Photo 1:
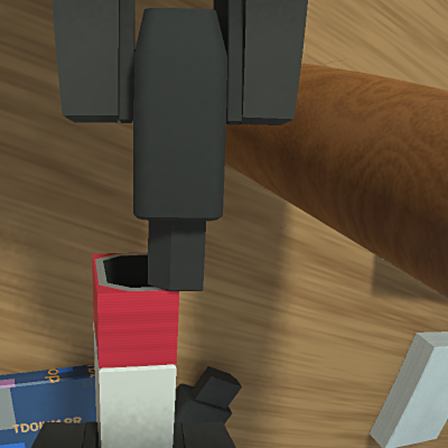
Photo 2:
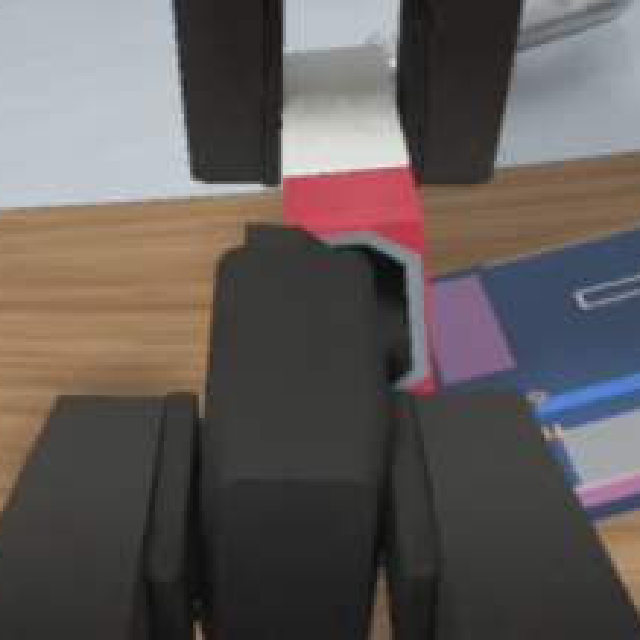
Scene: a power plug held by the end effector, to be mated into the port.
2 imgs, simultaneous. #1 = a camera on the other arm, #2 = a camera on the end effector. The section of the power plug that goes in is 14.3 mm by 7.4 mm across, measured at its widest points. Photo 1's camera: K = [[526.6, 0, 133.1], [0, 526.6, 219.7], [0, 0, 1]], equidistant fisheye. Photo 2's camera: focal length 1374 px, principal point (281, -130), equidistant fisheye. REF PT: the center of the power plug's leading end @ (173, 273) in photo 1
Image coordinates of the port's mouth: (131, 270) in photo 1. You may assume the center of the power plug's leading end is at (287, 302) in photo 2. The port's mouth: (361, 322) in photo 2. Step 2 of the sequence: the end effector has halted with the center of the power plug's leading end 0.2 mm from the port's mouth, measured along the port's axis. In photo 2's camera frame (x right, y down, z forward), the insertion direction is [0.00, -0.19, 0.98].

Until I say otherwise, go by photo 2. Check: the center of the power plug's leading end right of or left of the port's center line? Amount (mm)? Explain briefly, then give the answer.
Leading end at (287, 302), port at (361, 322)
Gap along the axis ≈ 0.2 mm
Pushed straight in, it lands at (287, 300)
Its miss has a component of 72.0 px left
Scale that way ≈ 12.19 px/mm
Offset = 72.0 / 12.19 = 5.9 mm
=> 5.9 mm left

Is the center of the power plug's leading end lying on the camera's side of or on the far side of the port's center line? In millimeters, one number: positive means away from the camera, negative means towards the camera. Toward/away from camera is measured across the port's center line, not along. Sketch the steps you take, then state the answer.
Photo 2: leading end at (287, 302), port at (361, 322)
Photo 1: leading end at (173, 273), port at (131, 270)
Let g be the gap along the axis, d the offset away from photo 2's camera, and s the offset to the right in photo 2
s ≈ -5.9 mm
In photo 2 it looks -2.4 mm out along the axis: 0.5 g + 0.86 d + 0.04 s = -2.4
In photo 1 it looks -0.5 mm out along the axis: 0.95 g + 0.32 d - 0.03 s = -0.5
Solving: g = 0.2 mm, d = -2.6 mm
=> -2.6

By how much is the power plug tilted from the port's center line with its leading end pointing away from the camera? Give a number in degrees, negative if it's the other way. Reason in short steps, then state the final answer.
Leading end at (287, 302)
30 mm back along its center line: (291, 523)
If it were straight, that would be at (291, 527)
The difference has a component of 3.9 px towards the camera
At about 12.17 px/mm, that's 3.9 / 12.17 = 0.3 mm
Its back end leans asin(0.3 / 30) = 1° that way, so its leading end points away from the camera
=> 1

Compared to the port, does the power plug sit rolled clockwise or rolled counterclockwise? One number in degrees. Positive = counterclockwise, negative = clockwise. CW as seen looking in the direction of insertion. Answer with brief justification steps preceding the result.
Across its leading end, its midline runs from (242, 300) to (333, 303)
Matched to the port, that would run from (242, 305) to (333, 298)
So it's rolled about 8° clockwise
=> -8
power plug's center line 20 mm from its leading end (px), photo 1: (176, 136)
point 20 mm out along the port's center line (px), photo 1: (131, 136)
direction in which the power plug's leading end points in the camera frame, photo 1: [0.00, 0.97, 0.24]
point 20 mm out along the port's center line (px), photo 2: (377, 461)
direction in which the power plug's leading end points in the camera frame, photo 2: [0.00, -0.18, 0.98]
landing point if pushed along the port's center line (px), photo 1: (173, 275)
